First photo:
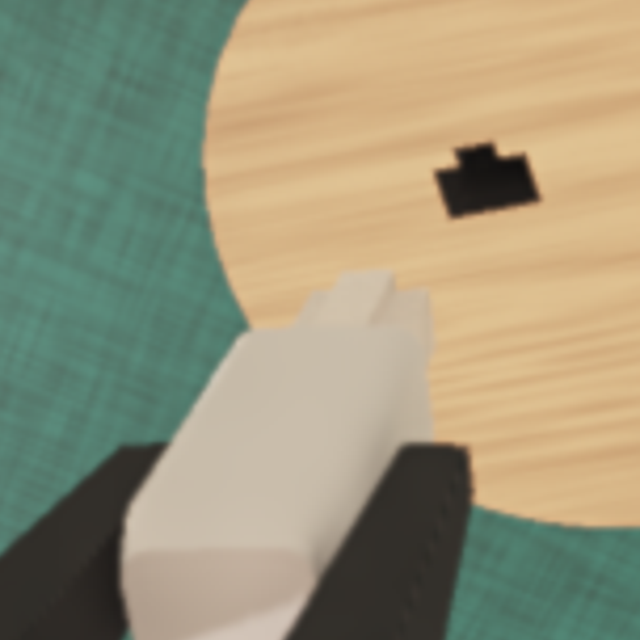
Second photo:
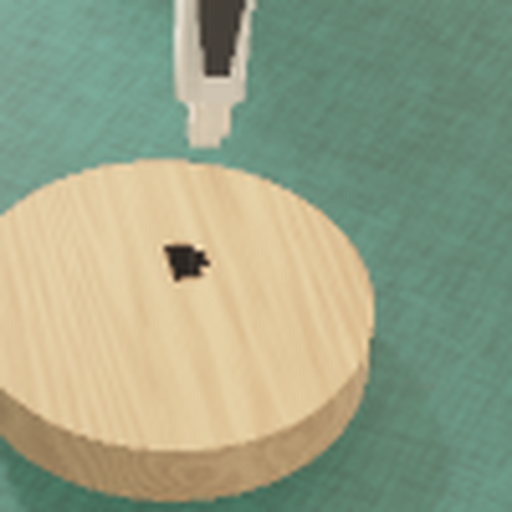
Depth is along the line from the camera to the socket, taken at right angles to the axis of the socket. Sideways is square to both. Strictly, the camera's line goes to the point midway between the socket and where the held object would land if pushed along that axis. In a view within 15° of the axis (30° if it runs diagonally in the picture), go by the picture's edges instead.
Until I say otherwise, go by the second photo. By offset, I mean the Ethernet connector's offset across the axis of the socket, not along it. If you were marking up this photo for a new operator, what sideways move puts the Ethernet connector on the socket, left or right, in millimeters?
Left, 2.7 mm

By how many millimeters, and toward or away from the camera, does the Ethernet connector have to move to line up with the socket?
2.9 mm toward the camera.

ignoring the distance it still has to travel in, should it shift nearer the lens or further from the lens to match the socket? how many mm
nearer the lens, 2.9 mm

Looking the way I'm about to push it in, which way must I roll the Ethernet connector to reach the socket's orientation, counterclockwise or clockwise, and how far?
Counterclockwise, 12°.

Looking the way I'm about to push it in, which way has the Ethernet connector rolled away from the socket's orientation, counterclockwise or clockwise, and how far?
Clockwise, 12°.

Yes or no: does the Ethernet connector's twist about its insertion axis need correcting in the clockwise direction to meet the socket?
No
